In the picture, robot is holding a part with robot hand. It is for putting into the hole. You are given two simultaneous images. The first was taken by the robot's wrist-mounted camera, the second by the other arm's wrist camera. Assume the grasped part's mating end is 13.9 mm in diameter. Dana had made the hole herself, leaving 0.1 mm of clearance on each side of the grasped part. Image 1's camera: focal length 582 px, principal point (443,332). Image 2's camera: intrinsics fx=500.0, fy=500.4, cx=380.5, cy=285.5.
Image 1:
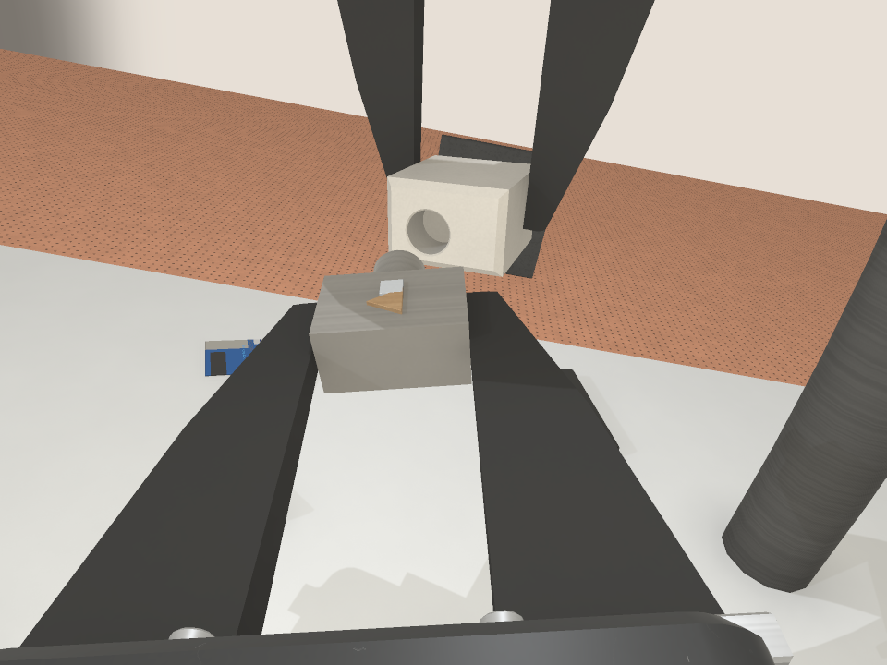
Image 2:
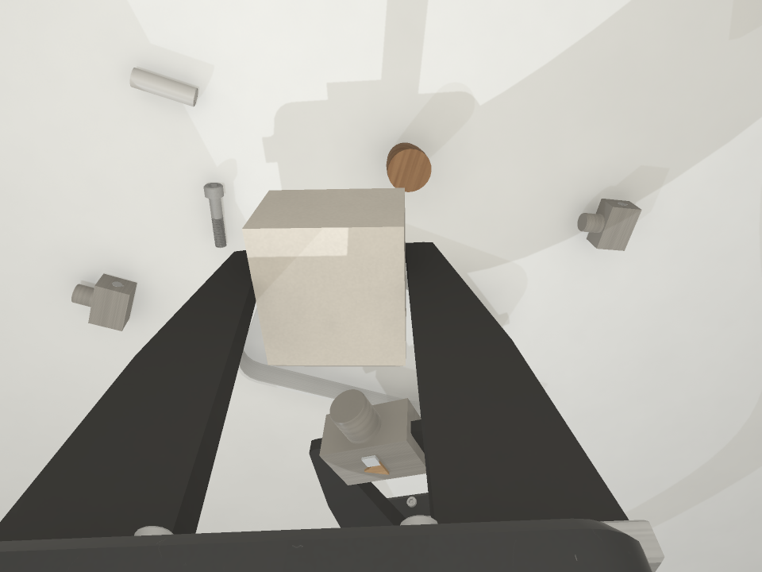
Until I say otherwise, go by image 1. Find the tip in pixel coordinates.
(399,271)
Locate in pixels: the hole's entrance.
(427,233)
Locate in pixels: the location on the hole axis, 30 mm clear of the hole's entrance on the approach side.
(386,263)
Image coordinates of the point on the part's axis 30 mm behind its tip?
(394,340)
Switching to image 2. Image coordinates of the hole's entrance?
(327,339)
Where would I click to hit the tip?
(346,405)
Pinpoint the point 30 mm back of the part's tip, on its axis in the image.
(381,449)
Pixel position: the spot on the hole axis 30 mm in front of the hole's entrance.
(335,410)
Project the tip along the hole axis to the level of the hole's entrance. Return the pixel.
(340,335)
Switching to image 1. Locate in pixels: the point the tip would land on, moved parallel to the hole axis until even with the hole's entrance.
(438,240)
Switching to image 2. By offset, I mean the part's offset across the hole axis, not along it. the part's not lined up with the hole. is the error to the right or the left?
to the right
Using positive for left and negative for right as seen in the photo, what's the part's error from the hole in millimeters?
-4 mm
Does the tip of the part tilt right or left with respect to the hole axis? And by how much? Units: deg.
left, 23°
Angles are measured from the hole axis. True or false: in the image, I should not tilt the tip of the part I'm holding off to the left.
True
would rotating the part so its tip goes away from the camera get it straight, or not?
yes
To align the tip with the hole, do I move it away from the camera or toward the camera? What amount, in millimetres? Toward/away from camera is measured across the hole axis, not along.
toward, 1 mm
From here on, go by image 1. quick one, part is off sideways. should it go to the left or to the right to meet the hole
to the left
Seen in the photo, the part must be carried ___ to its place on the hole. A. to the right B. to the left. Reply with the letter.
B
